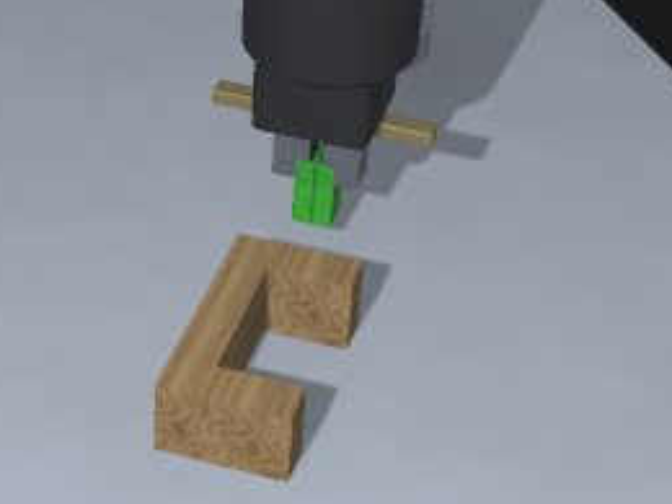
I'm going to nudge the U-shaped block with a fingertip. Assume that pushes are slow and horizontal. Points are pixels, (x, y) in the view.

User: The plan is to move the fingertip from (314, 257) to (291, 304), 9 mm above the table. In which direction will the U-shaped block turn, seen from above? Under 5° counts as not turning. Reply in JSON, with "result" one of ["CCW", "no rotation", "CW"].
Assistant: {"result": "no rotation"}
